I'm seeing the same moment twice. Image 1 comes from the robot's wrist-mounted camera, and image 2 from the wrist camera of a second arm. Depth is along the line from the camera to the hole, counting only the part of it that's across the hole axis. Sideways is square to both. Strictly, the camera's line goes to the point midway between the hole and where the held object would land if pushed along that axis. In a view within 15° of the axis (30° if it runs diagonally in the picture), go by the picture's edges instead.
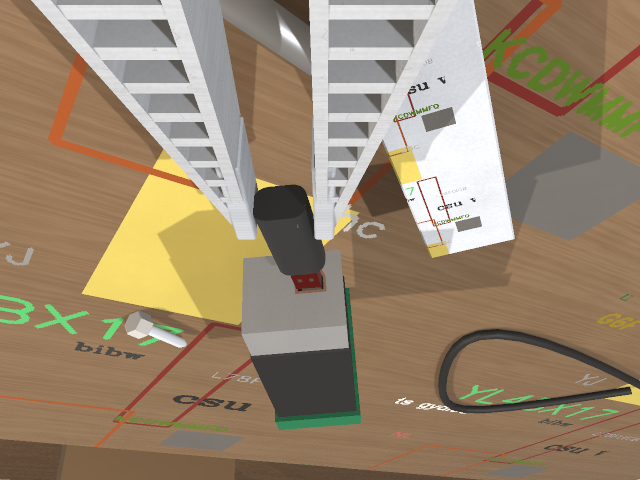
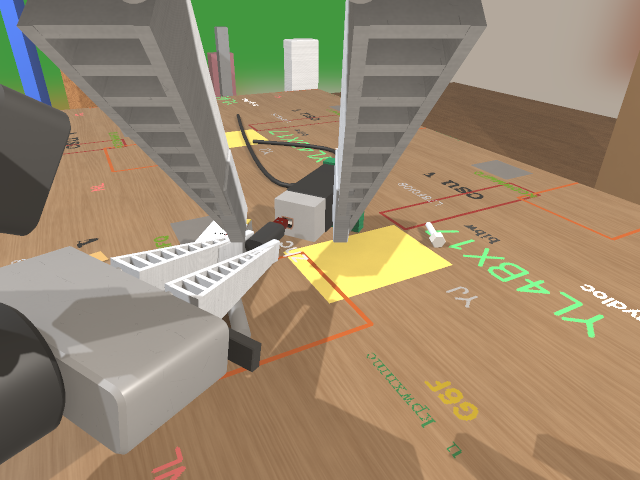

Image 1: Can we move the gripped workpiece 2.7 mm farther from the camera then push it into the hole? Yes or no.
No. Tilt the gripped workpiece's rear end 5° right, pivoting on its leading end. Turn it 3° counterclockwise, as seen from its rear end. Then make that move, and guide it straight in.
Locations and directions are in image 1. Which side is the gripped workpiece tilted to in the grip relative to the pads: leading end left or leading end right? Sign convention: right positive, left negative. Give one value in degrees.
9
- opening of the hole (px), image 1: (310, 279)
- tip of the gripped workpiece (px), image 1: (309, 278)
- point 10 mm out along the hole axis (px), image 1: (307, 264)
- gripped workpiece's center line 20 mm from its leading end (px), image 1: (296, 246)
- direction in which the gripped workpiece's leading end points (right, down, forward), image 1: [0.15, 0.51, 0.85]
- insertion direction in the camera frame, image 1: [0.07, 0.55, 0.83]
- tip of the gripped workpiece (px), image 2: (283, 222)
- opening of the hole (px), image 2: (287, 222)
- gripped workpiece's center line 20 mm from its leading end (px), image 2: (270, 233)
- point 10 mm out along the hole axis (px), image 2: (280, 228)
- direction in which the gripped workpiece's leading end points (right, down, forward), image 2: [0.36, -0.41, 0.84]
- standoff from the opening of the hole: 6.0 mm
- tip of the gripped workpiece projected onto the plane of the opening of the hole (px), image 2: (287, 219)
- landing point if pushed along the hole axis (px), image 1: (310, 287)
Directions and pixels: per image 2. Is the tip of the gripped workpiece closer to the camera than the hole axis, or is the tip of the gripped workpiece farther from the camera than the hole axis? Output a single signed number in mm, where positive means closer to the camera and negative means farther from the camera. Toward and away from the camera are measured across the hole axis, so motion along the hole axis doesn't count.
1.8
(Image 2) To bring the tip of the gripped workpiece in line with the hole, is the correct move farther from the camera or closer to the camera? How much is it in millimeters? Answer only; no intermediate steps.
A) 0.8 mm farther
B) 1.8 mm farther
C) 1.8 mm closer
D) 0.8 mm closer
B
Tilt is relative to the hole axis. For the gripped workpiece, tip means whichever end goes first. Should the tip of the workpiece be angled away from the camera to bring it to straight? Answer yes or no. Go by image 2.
no
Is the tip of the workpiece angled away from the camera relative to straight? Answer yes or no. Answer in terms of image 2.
yes
